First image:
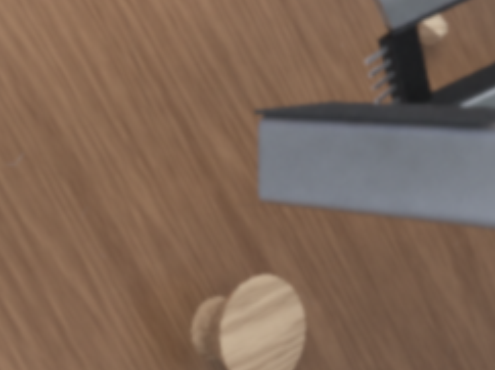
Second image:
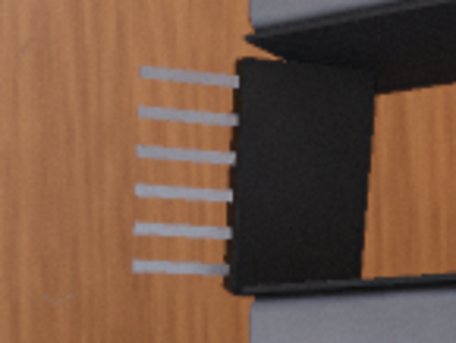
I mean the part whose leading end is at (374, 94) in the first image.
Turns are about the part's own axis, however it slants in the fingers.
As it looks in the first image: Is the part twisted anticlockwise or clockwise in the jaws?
clockwise

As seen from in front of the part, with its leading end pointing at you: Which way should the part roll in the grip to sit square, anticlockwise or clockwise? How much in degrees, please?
anticlockwise, 14°

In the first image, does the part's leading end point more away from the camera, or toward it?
toward

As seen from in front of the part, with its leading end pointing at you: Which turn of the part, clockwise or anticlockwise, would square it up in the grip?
anticlockwise
